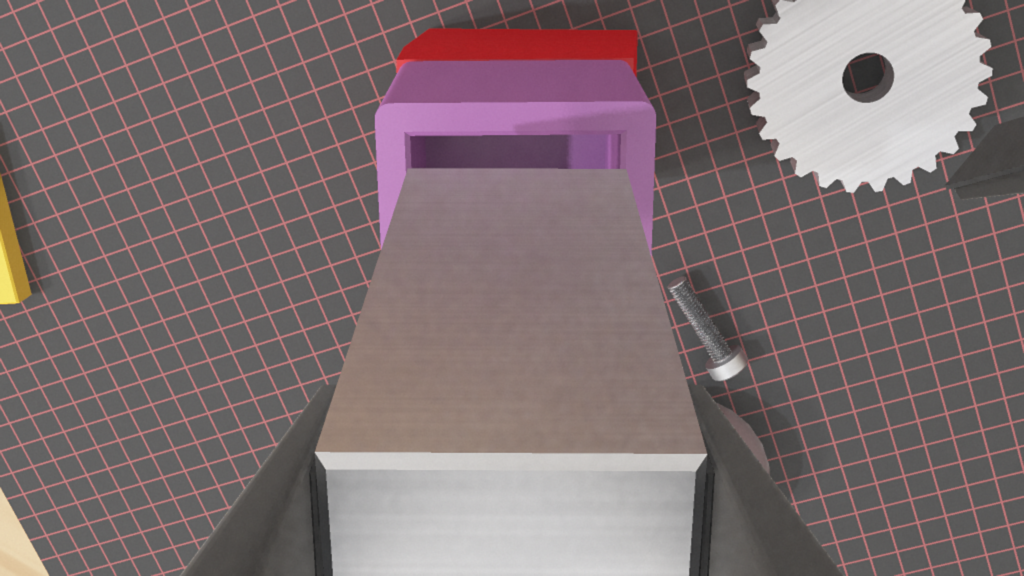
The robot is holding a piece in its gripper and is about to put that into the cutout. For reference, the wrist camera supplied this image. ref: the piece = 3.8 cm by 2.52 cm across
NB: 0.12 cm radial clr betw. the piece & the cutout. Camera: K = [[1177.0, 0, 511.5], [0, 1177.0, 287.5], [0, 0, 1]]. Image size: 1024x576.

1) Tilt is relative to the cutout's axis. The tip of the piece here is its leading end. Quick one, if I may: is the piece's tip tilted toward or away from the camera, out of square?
Toward
